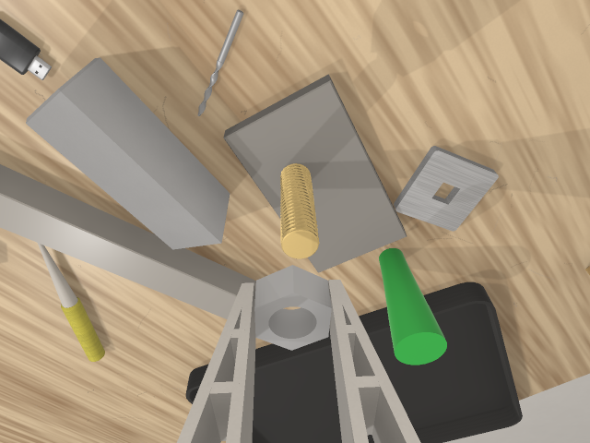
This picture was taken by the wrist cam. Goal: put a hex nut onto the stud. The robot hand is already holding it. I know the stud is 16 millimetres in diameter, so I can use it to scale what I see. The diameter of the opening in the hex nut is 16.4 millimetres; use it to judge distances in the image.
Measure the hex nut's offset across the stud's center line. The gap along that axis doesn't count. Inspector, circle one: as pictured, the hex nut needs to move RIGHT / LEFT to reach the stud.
Right
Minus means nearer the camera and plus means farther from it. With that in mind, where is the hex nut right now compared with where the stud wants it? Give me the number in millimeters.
+3.4 mm
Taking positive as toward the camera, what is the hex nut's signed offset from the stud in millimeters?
-3.4 mm
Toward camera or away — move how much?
3.4 mm toward the camera.
